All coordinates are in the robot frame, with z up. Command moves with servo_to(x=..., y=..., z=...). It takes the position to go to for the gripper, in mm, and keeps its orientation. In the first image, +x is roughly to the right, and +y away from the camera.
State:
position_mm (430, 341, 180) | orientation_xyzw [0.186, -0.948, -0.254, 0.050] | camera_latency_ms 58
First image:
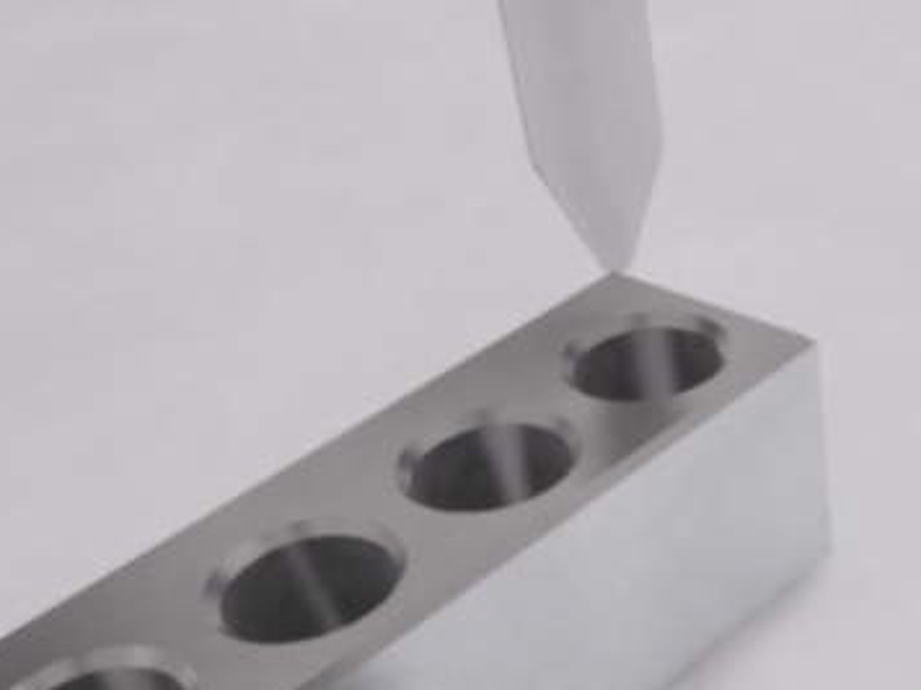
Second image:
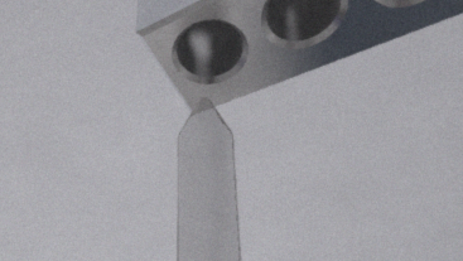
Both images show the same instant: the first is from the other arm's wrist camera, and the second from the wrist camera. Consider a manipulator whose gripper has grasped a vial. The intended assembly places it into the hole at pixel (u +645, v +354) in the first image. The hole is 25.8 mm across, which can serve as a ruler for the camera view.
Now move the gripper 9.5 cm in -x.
servo_to(x=335, y=341, z=180)
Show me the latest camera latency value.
58 ms
